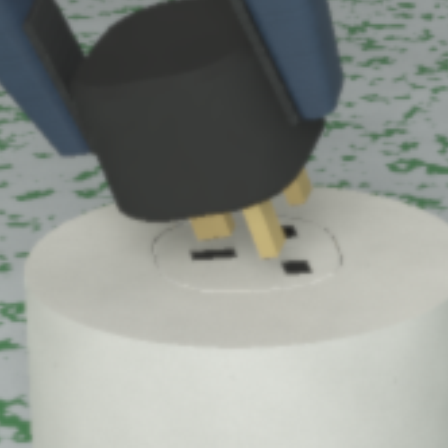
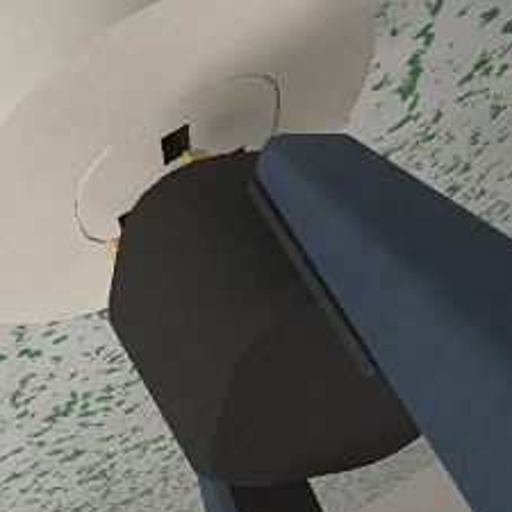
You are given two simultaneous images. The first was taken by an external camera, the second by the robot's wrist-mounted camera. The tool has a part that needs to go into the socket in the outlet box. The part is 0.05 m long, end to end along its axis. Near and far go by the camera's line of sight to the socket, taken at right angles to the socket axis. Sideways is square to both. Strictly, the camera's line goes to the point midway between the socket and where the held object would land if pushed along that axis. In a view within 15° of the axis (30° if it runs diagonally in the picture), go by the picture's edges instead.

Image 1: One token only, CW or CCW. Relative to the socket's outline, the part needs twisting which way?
CCW
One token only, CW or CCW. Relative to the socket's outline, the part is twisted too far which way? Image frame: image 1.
CW
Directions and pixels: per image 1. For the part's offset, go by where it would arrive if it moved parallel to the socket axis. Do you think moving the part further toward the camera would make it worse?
Yes
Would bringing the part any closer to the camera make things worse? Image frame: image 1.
Yes
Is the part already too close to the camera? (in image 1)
Yes
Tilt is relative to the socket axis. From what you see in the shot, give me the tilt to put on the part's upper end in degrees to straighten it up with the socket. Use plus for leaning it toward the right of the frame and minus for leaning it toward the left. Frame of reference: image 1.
18°
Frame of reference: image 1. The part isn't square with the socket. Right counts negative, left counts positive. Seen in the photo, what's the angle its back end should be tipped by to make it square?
-18°
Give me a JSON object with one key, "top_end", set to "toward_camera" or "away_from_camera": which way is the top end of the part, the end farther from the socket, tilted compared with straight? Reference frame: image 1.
{"top_end": "toward_camera"}
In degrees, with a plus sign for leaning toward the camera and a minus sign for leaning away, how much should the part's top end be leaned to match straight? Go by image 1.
-7°
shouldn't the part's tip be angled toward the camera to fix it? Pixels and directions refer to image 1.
yes
